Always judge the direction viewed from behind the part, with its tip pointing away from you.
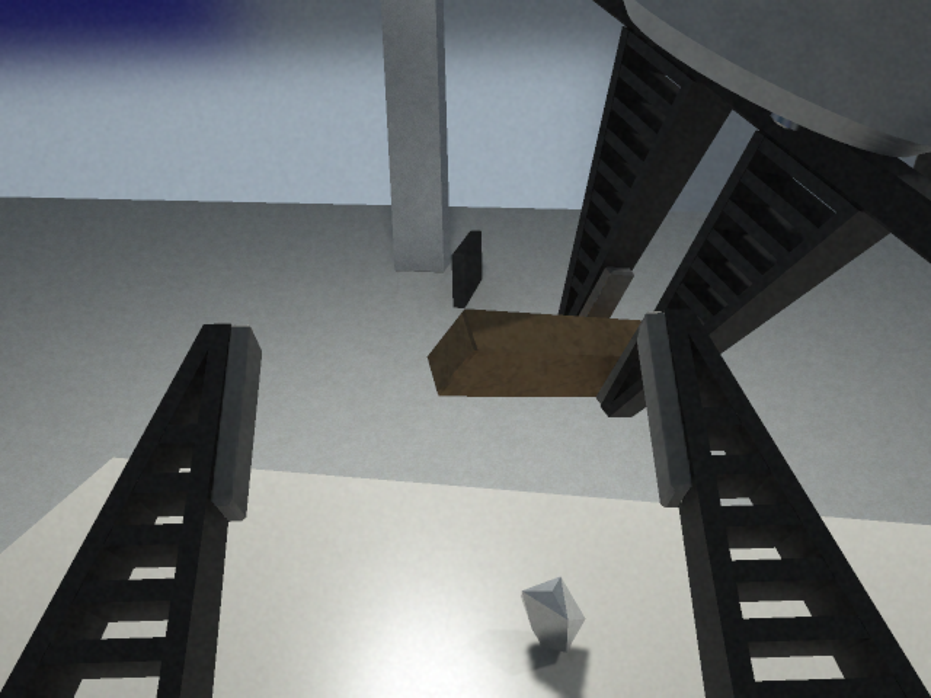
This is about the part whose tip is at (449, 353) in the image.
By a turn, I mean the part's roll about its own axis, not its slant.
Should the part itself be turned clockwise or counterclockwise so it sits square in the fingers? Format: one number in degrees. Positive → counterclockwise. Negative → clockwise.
-17
